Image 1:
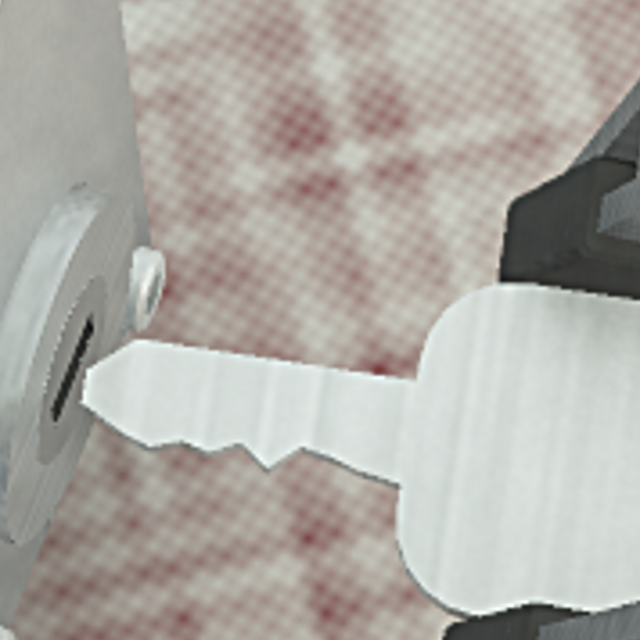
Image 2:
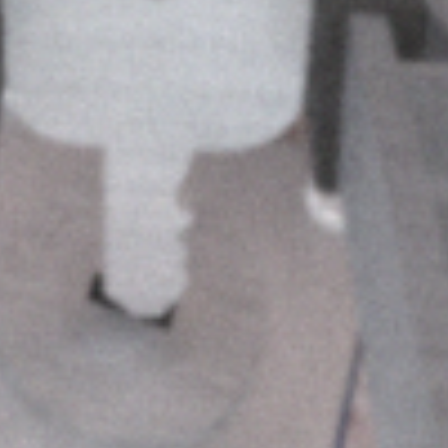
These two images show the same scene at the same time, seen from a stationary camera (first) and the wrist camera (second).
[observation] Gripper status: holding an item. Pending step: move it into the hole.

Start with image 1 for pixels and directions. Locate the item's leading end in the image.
[85, 389]
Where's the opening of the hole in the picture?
[71, 369]
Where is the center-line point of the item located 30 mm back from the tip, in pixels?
[524, 456]
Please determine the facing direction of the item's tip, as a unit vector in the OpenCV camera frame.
[-0.99, -0.15, 0.02]
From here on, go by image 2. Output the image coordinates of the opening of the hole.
[132, 300]
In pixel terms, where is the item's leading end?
[147, 302]
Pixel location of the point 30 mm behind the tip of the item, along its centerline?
[154, 60]
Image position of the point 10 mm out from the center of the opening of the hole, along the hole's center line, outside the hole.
[150, 238]
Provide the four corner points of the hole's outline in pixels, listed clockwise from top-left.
[95, 271], [178, 301], [169, 331], [85, 299]
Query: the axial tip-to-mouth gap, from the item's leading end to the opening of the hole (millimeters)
1.5 mm
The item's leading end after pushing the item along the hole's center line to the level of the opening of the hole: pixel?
[144, 311]
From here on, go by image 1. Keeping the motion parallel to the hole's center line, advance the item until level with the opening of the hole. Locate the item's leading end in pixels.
[64, 383]
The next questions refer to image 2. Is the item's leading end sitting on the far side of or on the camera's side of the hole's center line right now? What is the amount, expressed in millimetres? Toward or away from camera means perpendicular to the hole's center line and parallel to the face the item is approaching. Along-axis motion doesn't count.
Camera's side, 0.6 mm
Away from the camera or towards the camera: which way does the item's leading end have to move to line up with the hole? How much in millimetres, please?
Away, 0.6 mm
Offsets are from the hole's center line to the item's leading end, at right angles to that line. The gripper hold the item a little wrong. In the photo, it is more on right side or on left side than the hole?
Right side
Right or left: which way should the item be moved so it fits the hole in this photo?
left
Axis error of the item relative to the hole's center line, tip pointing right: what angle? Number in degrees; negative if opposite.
10
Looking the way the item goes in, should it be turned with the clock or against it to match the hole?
With it
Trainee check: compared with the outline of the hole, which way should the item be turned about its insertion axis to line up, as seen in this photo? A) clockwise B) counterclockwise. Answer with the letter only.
A
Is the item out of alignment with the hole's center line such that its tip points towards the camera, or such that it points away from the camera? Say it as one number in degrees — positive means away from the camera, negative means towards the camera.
-3
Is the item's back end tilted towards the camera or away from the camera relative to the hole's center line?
Away
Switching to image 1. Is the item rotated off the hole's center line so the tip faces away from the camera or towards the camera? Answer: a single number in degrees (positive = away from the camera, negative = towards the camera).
-7
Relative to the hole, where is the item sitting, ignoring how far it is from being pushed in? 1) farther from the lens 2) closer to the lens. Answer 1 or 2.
2
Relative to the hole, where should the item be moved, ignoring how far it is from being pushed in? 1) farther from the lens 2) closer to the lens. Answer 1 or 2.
1
